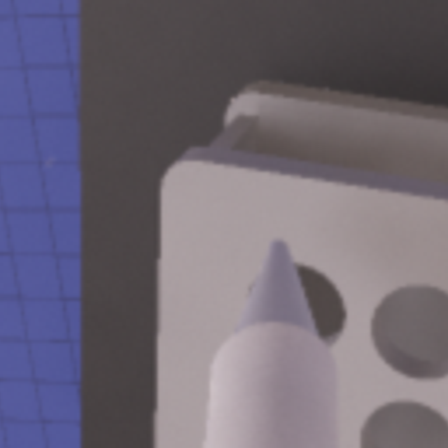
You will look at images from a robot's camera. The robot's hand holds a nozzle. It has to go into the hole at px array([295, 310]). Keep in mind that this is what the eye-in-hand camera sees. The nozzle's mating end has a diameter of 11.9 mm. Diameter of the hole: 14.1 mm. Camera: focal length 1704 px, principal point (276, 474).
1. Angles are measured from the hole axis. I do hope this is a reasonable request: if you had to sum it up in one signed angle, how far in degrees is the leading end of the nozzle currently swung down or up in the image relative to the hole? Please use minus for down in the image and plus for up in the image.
+5°
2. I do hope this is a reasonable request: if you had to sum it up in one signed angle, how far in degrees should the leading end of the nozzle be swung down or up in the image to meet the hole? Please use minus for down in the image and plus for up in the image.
-5°
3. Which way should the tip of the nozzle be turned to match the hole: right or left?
Right
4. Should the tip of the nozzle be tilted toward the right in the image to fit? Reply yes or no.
yes
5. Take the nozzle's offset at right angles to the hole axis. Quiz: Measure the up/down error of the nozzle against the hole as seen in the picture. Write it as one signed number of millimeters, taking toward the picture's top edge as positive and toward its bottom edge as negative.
+13.9 mm
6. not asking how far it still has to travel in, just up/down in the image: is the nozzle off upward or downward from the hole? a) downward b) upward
b
